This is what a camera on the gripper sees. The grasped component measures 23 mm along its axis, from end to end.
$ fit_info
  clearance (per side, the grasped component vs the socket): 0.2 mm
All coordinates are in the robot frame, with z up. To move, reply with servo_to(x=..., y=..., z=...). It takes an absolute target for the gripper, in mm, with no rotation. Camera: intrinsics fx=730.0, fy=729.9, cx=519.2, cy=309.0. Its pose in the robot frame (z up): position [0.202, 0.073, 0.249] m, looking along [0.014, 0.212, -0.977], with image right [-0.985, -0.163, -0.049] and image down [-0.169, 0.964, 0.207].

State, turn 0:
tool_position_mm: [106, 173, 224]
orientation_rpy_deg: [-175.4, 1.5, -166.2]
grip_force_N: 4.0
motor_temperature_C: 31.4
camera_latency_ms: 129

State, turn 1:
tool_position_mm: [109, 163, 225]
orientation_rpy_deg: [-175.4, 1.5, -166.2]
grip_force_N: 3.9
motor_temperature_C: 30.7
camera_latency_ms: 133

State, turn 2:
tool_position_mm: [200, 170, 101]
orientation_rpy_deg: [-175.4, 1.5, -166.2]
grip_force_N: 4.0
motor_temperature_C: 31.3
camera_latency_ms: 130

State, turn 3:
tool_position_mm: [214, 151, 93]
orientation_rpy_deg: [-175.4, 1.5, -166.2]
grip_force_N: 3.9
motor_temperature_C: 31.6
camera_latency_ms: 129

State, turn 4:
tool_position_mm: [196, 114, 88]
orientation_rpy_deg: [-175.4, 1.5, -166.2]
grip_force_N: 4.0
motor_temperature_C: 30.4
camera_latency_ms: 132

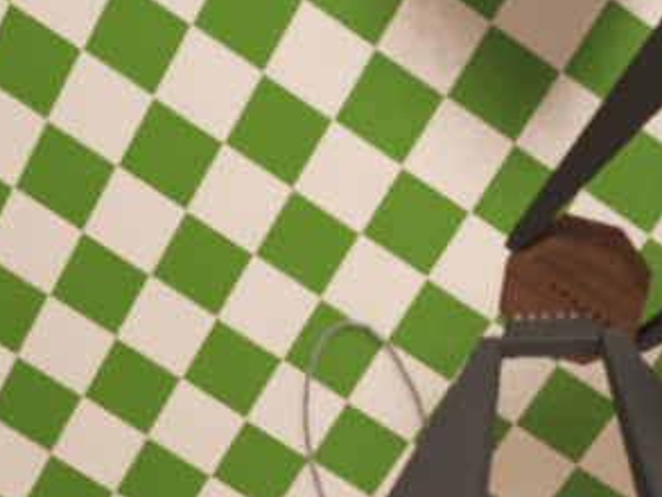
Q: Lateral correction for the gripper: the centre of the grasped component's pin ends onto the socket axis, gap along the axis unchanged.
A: servo_to(x=191, y=115, z=88)
